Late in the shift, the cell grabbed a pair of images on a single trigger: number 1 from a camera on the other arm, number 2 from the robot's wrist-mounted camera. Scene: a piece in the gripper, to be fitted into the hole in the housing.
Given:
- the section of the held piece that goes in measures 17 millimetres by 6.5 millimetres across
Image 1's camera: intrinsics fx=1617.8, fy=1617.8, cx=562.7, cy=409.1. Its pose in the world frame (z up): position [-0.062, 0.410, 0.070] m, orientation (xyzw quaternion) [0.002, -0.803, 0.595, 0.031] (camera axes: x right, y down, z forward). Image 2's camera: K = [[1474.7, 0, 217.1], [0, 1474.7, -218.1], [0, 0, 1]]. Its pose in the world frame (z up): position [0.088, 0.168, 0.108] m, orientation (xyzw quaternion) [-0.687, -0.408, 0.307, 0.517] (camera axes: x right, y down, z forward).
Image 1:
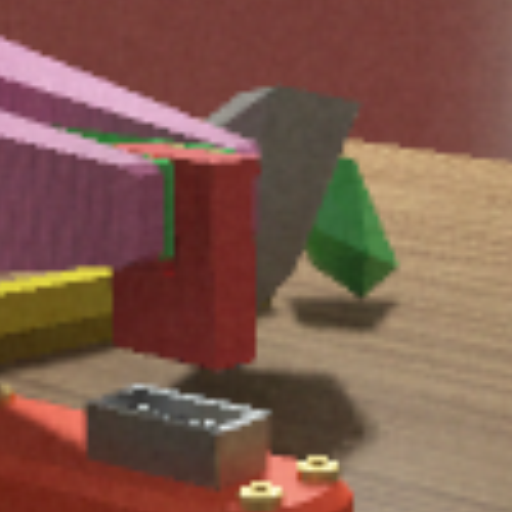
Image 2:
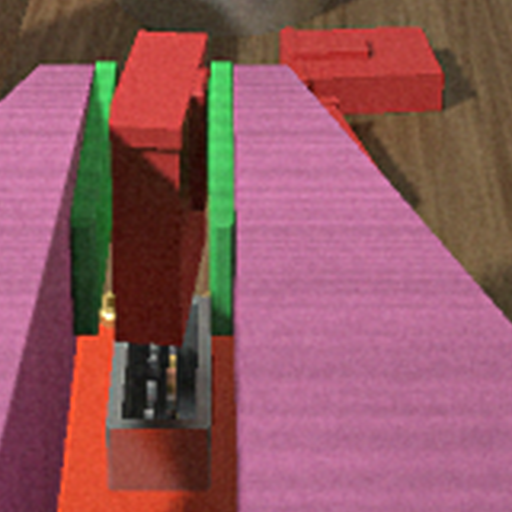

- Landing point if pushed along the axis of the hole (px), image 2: [163, 348]
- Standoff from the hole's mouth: 6.8 mm
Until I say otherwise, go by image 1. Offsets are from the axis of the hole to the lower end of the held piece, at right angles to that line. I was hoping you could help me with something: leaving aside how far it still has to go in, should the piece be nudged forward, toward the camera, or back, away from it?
back
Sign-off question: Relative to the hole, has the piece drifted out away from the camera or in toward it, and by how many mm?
In toward the camera, 1.0 mm
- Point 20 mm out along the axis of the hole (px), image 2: [159, 181]
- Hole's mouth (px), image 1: [176, 407]
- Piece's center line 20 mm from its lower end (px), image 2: [159, 113]
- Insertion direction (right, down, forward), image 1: [-0.05, 0.96, 0.29]
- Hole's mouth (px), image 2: [162, 357]
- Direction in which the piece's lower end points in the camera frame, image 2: [0.01, 0.95, 0.30]
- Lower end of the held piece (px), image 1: [184, 354]
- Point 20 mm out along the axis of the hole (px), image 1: [173, 242]
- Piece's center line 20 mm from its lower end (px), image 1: [179, 185]
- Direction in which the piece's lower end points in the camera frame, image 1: [-0.04, 0.96, 0.28]
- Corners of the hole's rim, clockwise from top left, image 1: [98, 401], [138, 388], [254, 413], [216, 428]
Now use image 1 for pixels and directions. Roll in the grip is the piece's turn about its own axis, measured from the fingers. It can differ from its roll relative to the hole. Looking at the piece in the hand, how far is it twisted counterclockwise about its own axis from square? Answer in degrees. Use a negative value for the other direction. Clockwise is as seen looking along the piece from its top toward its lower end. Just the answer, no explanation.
-7
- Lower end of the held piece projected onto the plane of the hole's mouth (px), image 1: [185, 409]
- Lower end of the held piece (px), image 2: [162, 290]
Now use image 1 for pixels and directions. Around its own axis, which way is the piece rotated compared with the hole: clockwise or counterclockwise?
Clockwise
